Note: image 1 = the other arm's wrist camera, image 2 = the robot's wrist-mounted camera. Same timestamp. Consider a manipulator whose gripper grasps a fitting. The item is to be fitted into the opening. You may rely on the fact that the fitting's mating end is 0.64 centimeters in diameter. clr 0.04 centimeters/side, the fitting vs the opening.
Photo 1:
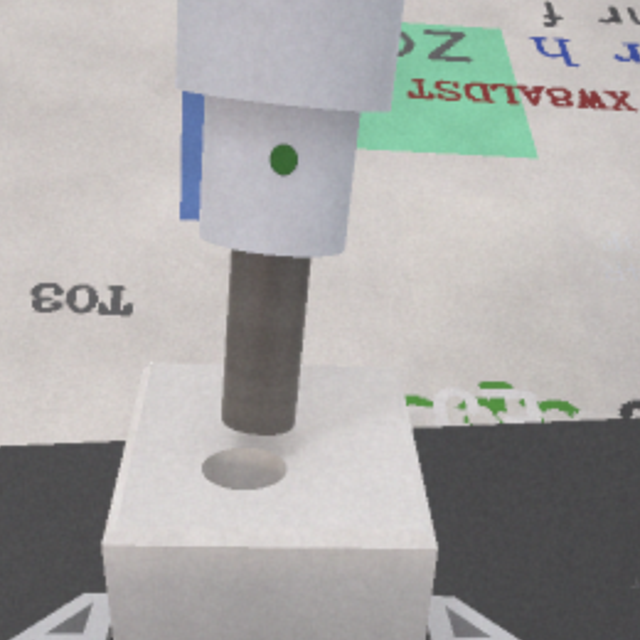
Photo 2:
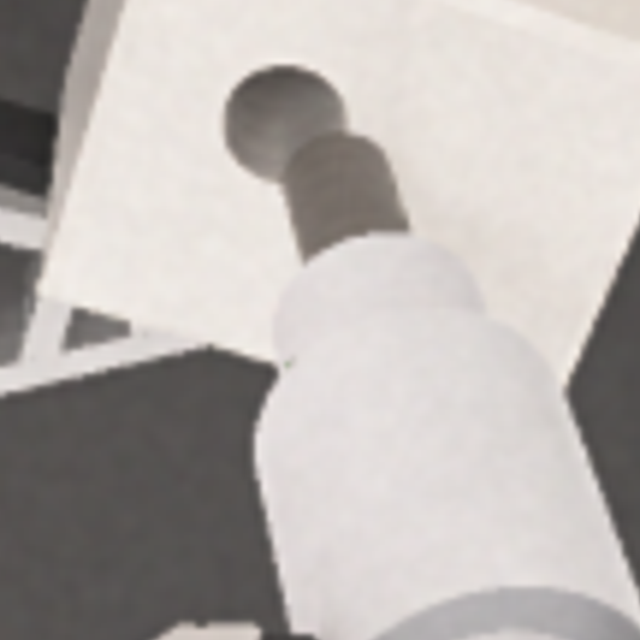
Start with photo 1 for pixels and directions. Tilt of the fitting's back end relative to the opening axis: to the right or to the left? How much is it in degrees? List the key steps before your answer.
Leading end at [257, 423]
30 mm back along its center line: [290, 8]
If it were straight, that would be at [257, 10]
The difference has a component of 34.7 px to the right
At about 14.6 px/mm, that's 34.7 / 14.6 = 2.4 mm
Its back end leans asin(2.4 / 30) = 5° that way, so its leading end points to the left
Answer: 5 degrees right
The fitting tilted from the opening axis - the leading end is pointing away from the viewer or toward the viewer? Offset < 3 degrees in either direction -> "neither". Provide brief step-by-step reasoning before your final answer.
If it were straight, the fitting would be seen about 63° from end-on
It's seen about 72° from end-on
Its back end leans 72 - 63 = 9° away from the viewer, so its leading end points toward the viewer
Answer: Toward
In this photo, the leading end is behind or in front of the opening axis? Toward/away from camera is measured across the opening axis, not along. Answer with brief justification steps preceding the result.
Photo 1: leading end at [257, 423], opening at [244, 468]
Photo 2: leading end at [336, 178], opening at [285, 125]
Let g be the gap along the axis, d the offset away from photo 1's camera, and s the offset to the right in photo 1
s ≈ 1.2 mm
In photo 1 it looks 3.8 mm out along the axis: 0.87 g + 0.49 d = 3.8
In photo 2 it looks 2.7 mm across the axis (right is positive): 0.94 d - 0.34 s = 2.7
Solving: g = 2.5 mm, d = 3.3 mm
Answer: Behind
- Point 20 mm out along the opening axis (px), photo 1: [241, 221]
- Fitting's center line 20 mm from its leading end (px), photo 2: [397, 386]
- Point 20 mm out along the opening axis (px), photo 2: [294, 287]
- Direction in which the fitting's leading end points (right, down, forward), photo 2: [-0.21, -0.69, 0.69]
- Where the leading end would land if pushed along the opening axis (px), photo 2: [334, 160]
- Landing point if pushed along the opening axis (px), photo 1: [257, 449]
